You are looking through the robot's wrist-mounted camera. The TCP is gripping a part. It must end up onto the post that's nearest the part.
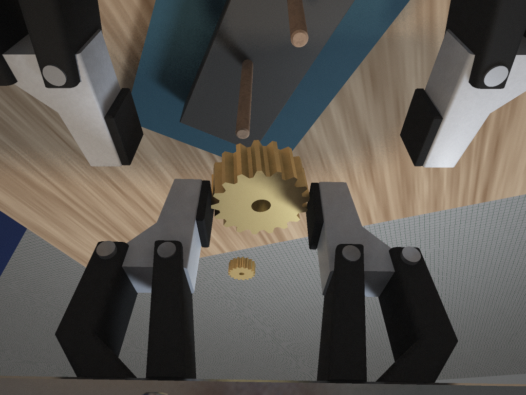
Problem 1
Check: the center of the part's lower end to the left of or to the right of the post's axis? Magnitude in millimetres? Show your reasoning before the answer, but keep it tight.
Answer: Leading end at (258, 175), post at (242, 134)
Gap along the axis ≈ 35.0 mm
Pushed straight on, it lands at (259, 114)
Its miss has a component of 16.3 px to the right
Scale that way ≈ 2.38 px/mm
Offset = 16.3 / 2.38 = 6.8 mm
=> 6.8 mm right
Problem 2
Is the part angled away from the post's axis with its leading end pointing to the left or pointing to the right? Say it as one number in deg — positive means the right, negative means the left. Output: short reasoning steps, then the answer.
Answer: Leading end at (258, 175)
10 mm back along its center line: (260, 197)
If it were straight, that would be at (257, 197)
The difference has a component of 2.7 px to the right
At about 3.08 px/mm, that's 2.7 / 3.08 = 0.9 mm
Its rear end leans asin(0.9 / 10) = 5° that way, so its leading end points to the left
=> -5
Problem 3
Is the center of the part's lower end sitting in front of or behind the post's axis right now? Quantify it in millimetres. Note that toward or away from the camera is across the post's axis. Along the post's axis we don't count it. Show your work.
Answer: Leading end at (258, 175), post at (242, 134)
Gap along the axis ≈ 35.0 mm
Pushed straight on, it lands at (259, 114)
Its miss has a component of 21.1 px toward the viewer
Scale that way ≈ 1.93 px/mm
Offset = 21.1 / 1.93 = 10.9 mm
=> 10.9 mm in front
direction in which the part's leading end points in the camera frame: [-0.08, -0.76, 0.65]
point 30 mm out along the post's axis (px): (238, 185)
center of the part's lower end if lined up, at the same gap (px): (237, 195)
